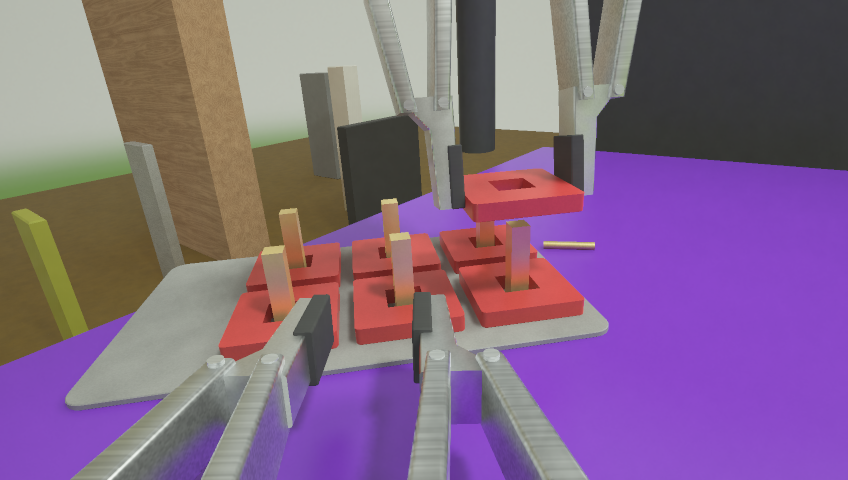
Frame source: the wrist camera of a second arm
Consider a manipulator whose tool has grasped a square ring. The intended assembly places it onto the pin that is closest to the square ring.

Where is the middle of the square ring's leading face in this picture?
(511, 200)

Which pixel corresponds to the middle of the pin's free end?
(518, 223)

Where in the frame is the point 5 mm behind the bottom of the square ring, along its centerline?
(511, 190)

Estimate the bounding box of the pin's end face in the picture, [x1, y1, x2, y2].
[505, 219, 530, 227]

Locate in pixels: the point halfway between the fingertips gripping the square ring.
(512, 200)

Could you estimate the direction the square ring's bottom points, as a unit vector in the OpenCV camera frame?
[0.05, 0.93, 0.37]

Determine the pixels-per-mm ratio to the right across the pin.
2.1

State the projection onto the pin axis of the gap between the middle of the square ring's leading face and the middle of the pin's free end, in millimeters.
11.4

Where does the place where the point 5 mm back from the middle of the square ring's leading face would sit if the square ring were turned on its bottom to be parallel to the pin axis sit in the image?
(511, 190)

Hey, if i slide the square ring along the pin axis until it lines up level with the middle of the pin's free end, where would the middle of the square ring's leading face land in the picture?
(510, 222)

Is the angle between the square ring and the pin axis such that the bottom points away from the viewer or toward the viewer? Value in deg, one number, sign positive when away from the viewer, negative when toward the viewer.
0.1

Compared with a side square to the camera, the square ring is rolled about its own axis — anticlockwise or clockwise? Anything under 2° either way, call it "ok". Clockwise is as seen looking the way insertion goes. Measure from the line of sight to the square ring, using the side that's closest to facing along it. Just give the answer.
Anticlockwise

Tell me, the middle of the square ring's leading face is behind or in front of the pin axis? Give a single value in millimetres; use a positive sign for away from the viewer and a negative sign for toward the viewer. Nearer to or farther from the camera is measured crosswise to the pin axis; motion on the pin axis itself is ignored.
1.5

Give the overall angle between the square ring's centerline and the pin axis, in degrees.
0.1
